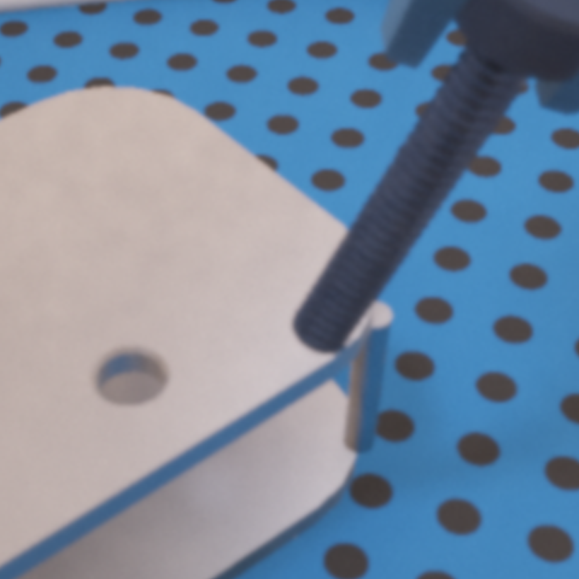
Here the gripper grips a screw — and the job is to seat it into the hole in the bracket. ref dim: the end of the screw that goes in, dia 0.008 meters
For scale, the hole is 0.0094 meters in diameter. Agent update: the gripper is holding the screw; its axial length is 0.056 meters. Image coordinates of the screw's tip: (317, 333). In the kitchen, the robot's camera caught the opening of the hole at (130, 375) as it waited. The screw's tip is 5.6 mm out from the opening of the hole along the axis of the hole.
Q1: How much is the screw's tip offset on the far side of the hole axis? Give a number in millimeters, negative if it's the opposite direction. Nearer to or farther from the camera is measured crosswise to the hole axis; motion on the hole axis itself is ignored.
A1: 2.4
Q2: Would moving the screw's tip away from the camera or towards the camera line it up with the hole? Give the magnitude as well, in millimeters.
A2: 2.4 mm towards
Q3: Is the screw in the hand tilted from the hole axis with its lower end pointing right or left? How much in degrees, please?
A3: 22 deg left
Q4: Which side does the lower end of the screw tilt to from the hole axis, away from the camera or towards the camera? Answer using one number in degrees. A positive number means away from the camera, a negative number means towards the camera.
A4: 0
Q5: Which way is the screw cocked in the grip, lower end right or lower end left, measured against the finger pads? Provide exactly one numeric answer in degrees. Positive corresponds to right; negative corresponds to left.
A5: 0
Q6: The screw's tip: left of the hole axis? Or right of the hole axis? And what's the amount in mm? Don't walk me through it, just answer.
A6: 24.9 mm right
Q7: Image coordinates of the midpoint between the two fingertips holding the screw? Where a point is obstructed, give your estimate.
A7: (476, 78)
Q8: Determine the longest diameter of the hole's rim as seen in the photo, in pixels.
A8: 69
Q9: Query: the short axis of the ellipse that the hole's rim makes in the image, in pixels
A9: 52
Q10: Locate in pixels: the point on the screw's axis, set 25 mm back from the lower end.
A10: (406, 199)
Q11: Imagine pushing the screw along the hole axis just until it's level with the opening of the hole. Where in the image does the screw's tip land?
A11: (315, 361)
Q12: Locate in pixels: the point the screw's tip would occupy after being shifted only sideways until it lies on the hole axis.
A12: (127, 348)
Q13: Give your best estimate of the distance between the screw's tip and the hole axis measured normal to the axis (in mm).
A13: 25.0
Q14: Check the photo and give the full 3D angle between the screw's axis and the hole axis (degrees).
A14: 22
